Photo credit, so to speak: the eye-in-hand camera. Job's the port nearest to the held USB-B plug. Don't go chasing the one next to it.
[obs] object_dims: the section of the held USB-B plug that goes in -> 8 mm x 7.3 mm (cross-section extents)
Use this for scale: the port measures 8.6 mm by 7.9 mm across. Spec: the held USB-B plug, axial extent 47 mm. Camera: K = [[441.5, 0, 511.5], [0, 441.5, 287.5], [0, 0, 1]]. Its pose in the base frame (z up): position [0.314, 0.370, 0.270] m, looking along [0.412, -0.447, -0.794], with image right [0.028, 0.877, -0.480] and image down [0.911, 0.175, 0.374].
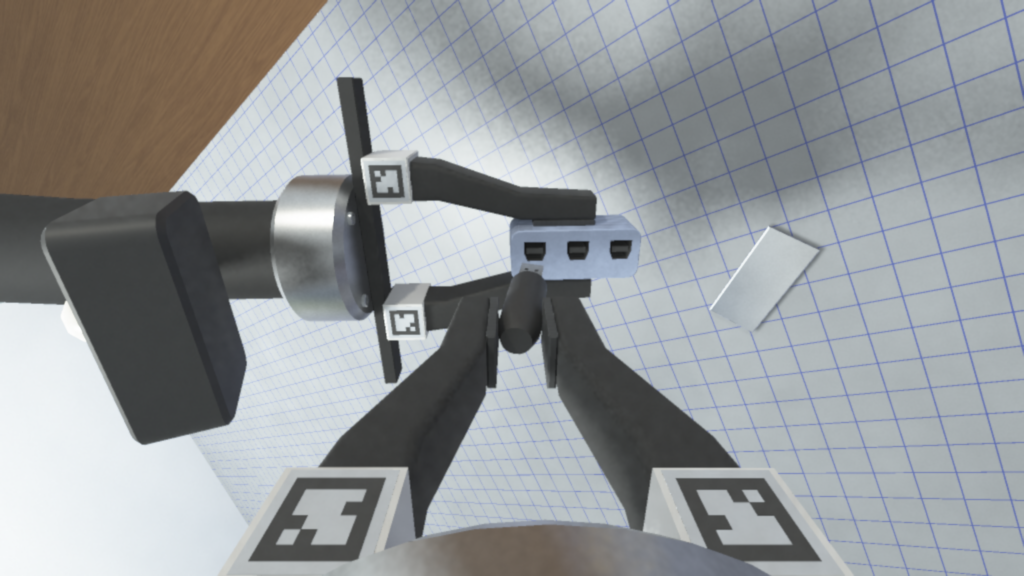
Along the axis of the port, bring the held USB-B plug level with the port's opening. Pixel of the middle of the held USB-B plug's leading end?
[529, 259]
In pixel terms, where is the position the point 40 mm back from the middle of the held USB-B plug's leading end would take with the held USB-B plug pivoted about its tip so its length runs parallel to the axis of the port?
[541, 326]
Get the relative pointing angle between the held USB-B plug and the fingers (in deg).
8 degrees
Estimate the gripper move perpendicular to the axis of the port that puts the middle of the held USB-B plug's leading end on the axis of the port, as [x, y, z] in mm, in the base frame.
[-3.2, 2.0, -1.2]
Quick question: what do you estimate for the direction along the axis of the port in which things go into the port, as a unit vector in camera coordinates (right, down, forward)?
[-0.03, -0.41, 0.91]
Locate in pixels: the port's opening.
[535, 251]
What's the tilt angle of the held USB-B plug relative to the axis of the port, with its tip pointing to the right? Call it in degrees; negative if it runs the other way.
9
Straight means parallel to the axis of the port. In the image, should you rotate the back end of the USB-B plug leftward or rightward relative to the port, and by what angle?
Rightward, 9°
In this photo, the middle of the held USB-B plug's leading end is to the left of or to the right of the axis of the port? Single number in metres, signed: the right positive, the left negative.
-0.0028
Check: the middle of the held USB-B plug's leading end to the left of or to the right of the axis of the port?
Left
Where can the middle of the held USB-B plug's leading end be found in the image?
[531, 273]
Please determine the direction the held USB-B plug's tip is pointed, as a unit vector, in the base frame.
[-0.01, -0.36, -0.93]
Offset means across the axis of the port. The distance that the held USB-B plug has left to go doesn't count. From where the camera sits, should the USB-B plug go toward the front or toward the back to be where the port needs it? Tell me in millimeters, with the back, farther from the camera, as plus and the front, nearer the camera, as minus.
-2.7 mm
